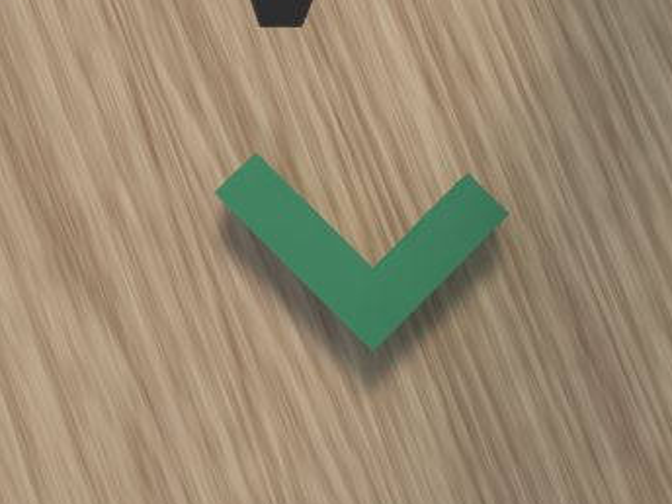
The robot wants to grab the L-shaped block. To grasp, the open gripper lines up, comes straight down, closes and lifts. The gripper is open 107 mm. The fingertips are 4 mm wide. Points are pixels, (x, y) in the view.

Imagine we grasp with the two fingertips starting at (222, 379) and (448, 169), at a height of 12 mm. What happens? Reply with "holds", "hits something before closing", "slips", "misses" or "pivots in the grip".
holds
